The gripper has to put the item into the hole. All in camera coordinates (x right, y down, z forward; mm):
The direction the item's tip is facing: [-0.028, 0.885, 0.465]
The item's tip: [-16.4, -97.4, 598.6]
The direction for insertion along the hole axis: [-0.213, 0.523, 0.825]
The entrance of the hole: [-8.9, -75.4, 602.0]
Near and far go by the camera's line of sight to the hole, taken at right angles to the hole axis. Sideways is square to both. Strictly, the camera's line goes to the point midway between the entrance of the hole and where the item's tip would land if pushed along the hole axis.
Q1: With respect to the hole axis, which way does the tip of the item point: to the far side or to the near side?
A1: Near side

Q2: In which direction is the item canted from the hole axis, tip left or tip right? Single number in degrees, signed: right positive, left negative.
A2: 15

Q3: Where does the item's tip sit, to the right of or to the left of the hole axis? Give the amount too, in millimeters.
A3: Left, 14 mm

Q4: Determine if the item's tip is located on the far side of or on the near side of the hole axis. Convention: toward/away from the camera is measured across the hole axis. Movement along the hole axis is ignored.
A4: Far side
